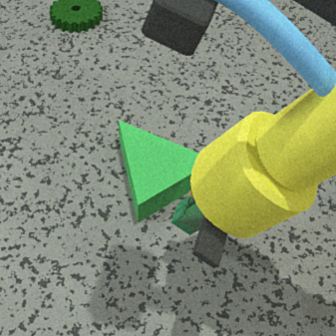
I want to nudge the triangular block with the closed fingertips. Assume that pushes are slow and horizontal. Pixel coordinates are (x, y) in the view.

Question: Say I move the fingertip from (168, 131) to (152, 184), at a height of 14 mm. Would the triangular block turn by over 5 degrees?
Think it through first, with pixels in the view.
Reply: In the view, it goes mostly down.
The center of mass is at (156, 169).
The push's line passes through the center of mass.
Pushing down, through the center of mass, slides it with almost no turn.
Answer: No
